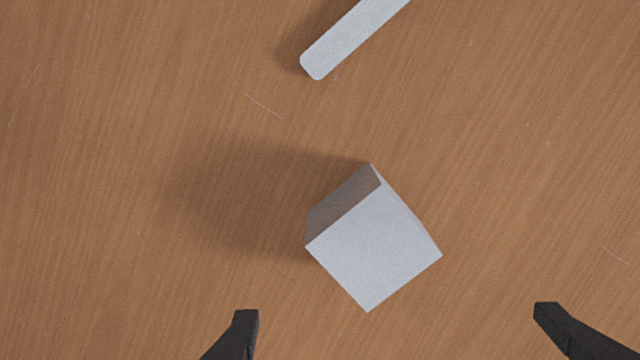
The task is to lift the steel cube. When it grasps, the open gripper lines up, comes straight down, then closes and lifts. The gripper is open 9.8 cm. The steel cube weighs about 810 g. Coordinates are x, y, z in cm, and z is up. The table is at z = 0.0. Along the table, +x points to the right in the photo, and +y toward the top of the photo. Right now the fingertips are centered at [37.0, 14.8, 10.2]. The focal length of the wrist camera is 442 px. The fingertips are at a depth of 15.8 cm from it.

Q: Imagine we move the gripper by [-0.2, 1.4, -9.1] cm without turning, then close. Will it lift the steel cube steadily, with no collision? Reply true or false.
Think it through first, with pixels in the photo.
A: Open fingertips: [272, 200] and [451, 196]
Their height above the table: 1.1 cm
Way in: clear.
The fingers overlap it by 3.6 cm from their tips.
They meet a corner or a slope.
That's too steep for friction to hold.
Answer: false
